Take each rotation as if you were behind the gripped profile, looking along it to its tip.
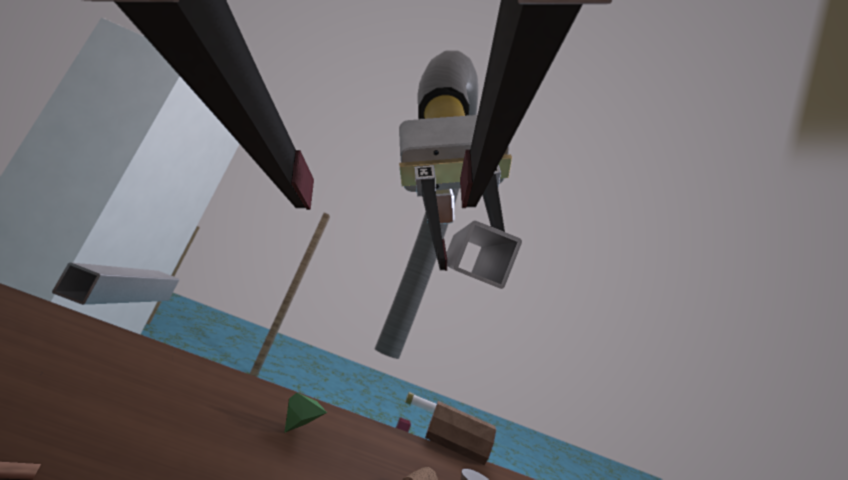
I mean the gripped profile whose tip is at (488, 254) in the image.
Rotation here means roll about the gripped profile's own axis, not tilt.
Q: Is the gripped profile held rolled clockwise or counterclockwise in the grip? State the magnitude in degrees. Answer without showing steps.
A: counterclockwise, 27°
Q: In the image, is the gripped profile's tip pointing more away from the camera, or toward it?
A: toward
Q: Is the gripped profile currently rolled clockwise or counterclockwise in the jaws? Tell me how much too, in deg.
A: counterclockwise, 27°
